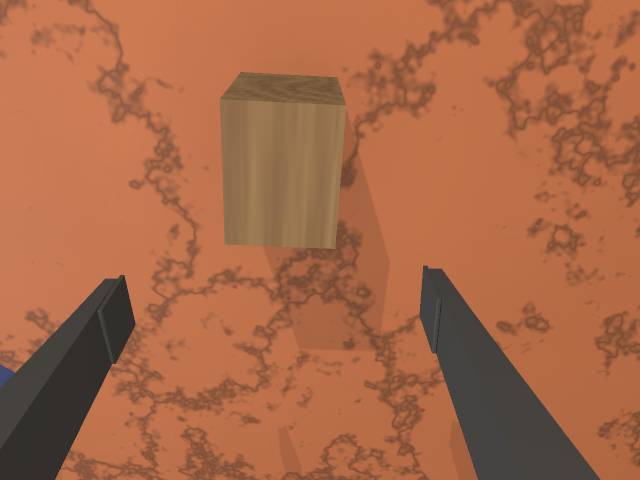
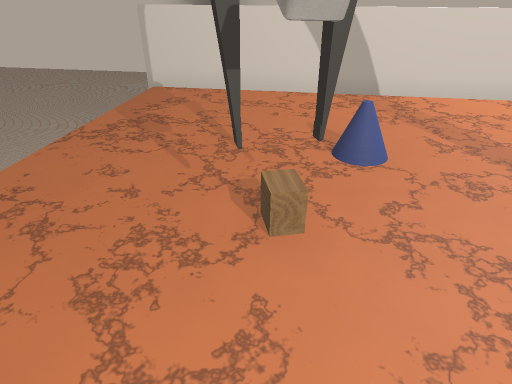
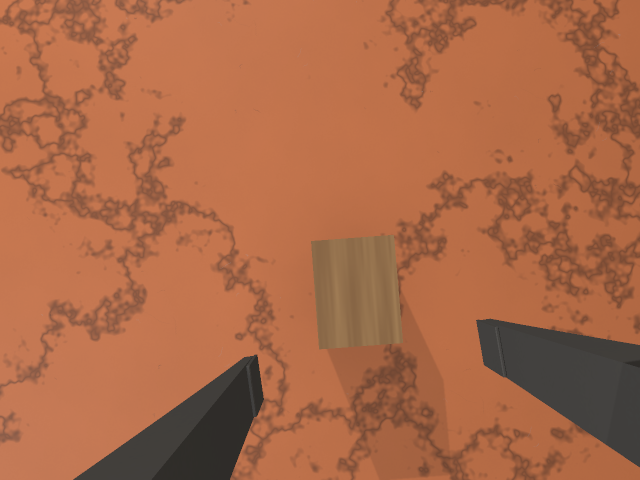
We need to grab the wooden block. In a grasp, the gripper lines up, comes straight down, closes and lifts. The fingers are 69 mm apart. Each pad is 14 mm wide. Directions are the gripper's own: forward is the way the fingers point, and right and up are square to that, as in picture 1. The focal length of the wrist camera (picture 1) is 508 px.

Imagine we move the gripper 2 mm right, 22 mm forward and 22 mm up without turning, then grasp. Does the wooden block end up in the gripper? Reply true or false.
false
